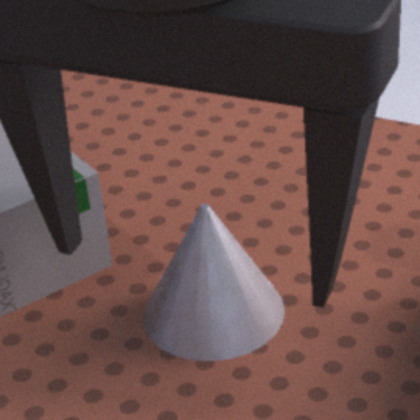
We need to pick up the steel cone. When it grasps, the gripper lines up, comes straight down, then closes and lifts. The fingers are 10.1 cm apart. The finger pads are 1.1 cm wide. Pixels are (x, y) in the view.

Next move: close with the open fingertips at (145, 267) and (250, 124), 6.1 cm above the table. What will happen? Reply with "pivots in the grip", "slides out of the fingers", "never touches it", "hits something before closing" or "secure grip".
never touches it
